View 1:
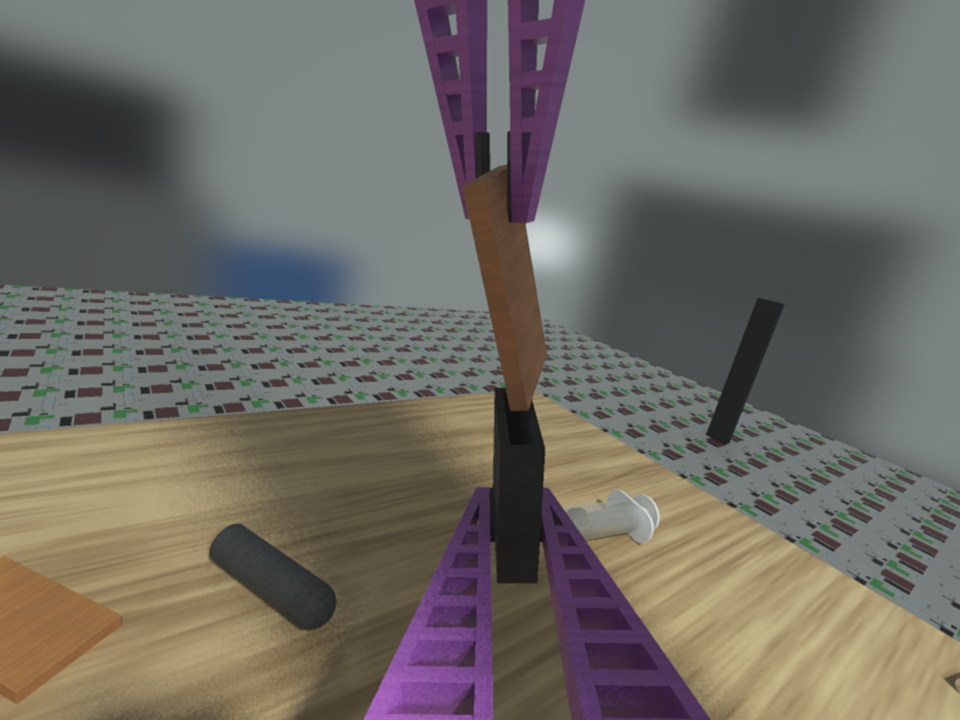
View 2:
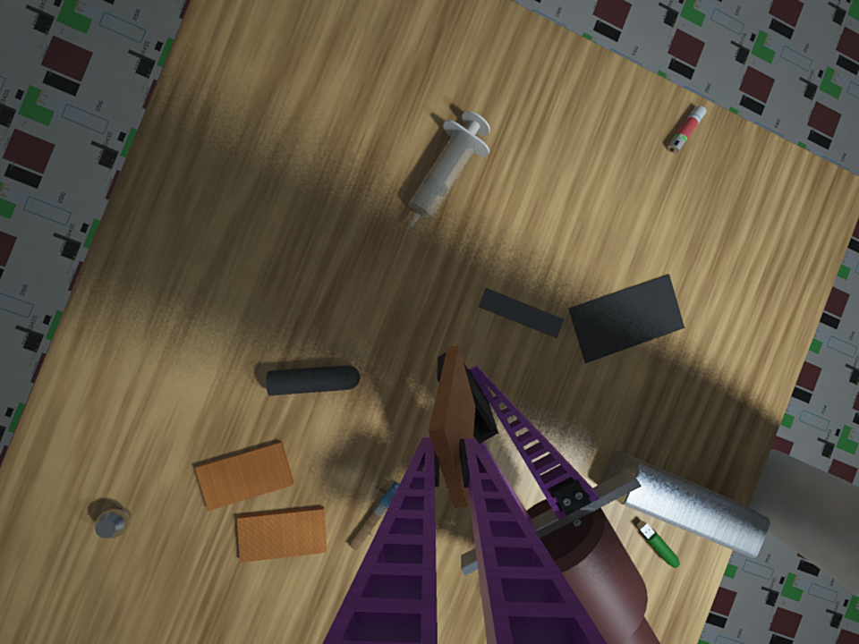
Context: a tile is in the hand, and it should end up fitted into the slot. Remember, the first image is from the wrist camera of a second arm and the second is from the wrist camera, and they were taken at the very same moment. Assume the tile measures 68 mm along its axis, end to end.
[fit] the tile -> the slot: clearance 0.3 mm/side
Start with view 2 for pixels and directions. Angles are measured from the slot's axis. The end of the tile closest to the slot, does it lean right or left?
It leans right.
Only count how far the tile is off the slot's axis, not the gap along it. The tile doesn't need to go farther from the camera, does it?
Yes, it does.
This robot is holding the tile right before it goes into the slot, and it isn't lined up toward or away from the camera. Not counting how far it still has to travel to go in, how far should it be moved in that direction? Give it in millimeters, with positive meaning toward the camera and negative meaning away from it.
-17.8 mm
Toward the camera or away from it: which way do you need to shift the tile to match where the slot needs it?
Away
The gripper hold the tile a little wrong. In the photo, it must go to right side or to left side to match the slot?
Right side
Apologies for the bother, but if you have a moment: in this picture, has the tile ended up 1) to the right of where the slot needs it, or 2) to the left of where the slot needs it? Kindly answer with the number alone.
2
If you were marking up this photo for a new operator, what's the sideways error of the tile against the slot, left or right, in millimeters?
Left, 0.7 mm
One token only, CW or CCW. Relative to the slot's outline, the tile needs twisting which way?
CCW
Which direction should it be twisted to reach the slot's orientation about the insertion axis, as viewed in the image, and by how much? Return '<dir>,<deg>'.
counterclockwise,18
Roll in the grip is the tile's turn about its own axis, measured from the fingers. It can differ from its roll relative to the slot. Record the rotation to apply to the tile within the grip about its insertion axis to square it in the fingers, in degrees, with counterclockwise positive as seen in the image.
-17°
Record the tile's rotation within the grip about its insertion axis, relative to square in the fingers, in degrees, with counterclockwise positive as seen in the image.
+17°
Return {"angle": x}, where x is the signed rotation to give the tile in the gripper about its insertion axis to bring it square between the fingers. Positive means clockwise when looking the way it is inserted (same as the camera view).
{"angle": 17}
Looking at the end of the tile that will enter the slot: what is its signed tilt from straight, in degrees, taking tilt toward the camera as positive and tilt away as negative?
11°
